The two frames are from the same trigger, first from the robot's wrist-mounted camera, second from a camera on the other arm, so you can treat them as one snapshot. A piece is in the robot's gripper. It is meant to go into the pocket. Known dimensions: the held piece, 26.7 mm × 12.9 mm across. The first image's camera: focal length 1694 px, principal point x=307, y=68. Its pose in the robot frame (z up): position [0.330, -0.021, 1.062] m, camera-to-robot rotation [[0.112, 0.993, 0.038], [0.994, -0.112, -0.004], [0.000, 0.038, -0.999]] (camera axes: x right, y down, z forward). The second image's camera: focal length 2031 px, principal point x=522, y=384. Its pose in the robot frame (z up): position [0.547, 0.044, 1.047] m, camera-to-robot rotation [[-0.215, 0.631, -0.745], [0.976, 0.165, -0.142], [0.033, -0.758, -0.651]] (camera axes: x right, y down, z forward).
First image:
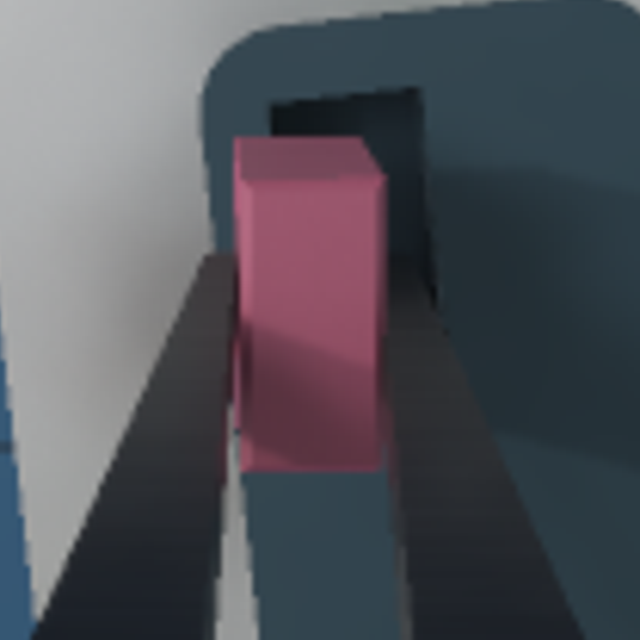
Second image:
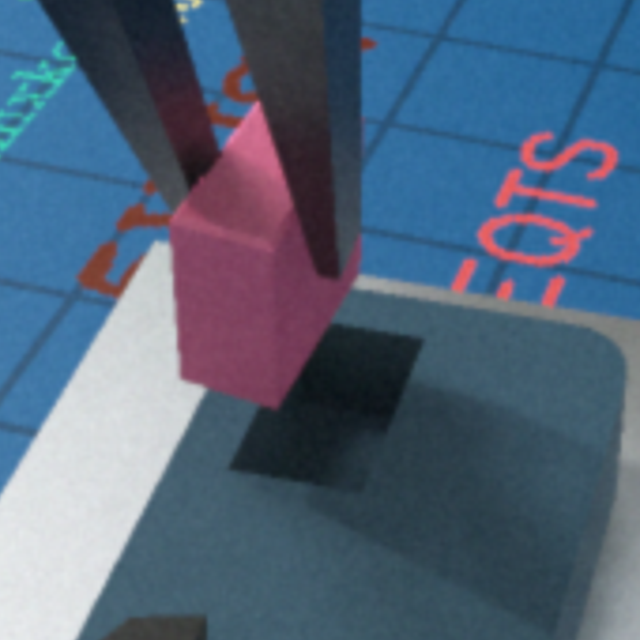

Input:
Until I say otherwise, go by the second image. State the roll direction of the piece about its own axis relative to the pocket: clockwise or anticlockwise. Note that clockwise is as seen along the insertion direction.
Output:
Clockwise
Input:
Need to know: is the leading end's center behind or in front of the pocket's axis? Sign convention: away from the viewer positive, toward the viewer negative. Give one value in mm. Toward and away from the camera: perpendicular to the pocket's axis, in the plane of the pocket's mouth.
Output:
+1.8
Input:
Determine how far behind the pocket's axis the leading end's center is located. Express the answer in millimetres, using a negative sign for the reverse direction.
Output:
+1.8
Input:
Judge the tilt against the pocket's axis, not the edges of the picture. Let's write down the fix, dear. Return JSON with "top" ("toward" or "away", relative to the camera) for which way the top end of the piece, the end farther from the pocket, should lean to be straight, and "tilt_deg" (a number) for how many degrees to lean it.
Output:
{"top": "away", "tilt_deg": 5.1}
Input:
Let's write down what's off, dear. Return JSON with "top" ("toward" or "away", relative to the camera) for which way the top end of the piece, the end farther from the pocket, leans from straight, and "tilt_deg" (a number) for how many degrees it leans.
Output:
{"top": "toward", "tilt_deg": 5.1}
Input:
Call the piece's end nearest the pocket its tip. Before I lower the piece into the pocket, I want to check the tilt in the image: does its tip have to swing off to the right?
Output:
Yes
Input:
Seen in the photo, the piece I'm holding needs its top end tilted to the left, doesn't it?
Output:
Yes
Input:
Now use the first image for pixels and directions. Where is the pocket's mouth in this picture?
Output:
x=359, y=234
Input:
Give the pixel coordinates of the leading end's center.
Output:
x=296, y=262
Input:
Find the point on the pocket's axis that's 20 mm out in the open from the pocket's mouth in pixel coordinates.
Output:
x=365, y=262
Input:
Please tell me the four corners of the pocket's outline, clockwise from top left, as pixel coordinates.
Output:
x=266, y=104, x=421, y=86, x=451, y=365, x=297, y=382
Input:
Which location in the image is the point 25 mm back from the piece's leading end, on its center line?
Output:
x=311, y=322
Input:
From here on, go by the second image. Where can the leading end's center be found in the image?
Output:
x=272, y=329
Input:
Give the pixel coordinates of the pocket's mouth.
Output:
x=330, y=401
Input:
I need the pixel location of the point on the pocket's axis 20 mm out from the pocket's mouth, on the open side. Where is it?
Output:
x=325, y=279
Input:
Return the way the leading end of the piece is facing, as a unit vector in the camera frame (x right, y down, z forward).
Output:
[-0.07, 0.70, 0.71]
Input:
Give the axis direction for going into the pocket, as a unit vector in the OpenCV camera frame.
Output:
[-0.03, 0.76, 0.65]
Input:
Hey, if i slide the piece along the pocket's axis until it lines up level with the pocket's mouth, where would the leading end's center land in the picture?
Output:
x=276, y=395
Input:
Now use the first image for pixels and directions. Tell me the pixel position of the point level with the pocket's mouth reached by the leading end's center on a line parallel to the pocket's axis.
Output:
x=297, y=247
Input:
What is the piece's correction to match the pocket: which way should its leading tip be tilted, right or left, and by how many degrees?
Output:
Right, 3.6 degrees
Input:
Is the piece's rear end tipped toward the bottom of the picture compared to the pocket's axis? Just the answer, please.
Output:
Yes
